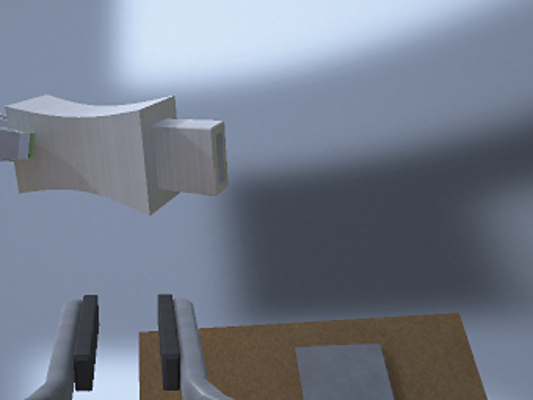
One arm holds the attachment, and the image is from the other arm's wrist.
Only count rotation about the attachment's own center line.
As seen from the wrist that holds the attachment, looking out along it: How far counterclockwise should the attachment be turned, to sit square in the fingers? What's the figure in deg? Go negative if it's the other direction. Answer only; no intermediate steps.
+17
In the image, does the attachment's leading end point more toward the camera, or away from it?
Toward
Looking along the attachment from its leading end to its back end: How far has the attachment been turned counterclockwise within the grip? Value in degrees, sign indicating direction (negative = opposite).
+17
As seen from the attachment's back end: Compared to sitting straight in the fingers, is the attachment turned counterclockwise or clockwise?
Clockwise
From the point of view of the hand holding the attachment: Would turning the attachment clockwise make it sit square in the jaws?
No
